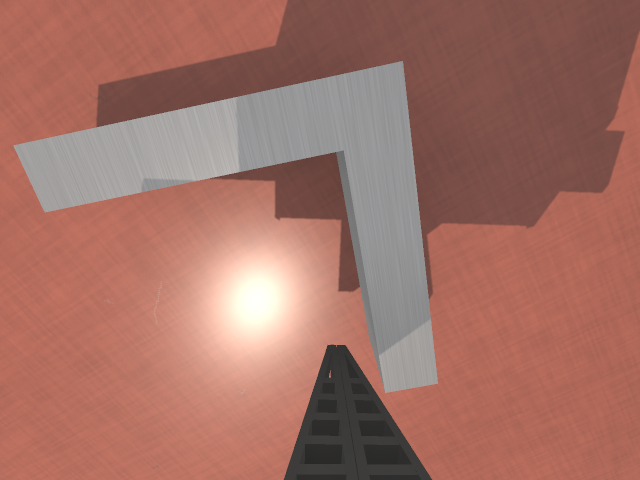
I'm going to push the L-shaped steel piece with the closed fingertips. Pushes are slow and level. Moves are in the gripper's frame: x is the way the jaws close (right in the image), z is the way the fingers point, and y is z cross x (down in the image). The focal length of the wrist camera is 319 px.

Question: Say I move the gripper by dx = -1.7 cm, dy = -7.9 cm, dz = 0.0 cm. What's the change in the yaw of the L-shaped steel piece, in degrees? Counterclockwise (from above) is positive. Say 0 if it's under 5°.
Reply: 0

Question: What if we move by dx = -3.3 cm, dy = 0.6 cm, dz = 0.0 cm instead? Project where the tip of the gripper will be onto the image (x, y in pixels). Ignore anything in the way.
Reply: (237, 364)

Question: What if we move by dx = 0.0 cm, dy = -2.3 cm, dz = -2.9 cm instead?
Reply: (351, 344)

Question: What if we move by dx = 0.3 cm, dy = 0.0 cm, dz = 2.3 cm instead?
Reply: (340, 315)

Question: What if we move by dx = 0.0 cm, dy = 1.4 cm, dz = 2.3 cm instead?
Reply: (330, 344)

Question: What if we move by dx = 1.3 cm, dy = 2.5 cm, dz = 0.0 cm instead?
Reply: (369, 411)

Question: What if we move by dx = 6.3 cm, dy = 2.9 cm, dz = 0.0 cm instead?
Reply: (505, 421)
